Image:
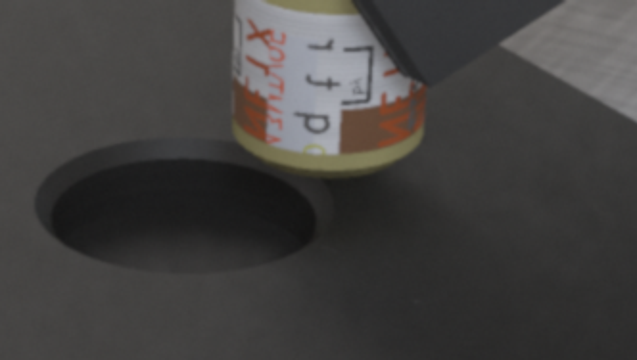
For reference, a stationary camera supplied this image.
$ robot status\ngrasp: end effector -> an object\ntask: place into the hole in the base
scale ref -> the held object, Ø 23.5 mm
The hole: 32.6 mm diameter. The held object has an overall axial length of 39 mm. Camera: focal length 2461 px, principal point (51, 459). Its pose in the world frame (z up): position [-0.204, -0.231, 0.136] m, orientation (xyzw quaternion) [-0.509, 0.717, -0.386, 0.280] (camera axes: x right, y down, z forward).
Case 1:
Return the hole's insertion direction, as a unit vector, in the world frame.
[0.00, 0.00, -1.00]
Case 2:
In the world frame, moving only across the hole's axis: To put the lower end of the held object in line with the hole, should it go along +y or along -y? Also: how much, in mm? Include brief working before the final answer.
Move right ≈ -17.3 mm, along [-0.41, -0.91, 0.00]
Move farther from the camera ≈ -10.2 mm, along [0.91, -0.41, 0.00]
y: -17.3 × -0.91 + -10.2 × -0.41 = 19.9 mm
Answer: +y, 19.9 mm
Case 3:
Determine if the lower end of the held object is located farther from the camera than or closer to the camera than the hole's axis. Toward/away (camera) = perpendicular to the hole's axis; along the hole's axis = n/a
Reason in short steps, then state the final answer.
Bottom at (326, 142), hole at (183, 202)
Gap along the axis ≈ 3.7 mm
Pushed straight in, it lands at (325, 169)
Its miss has a component of 37.2 px farther from the camera
Scale that way ≈ 3.64 px/mm
Offset = 37.2 / 3.64 = 10.2 mm
Answer: Farther
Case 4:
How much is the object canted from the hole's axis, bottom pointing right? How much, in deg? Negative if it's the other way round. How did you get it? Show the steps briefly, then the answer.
Bottom at (326, 142)
10 mm back along its center line: (330, 68)
If it were straight, that would be at (331, 67)
The difference has a component of 0.7 px left
At about 8.24 px/mm, that's 0.7 / 8.24 = 0.1 mm
Its top leans asin(0.1 / 10) = 1° that way, so its bottom points right
Answer: +1
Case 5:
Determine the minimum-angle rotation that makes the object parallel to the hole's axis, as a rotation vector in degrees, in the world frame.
[1, 0, 0]
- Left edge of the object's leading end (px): (248, 140)
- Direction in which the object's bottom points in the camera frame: [0.02, 0.84, 0.55]
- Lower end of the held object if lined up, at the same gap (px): (184, 174)
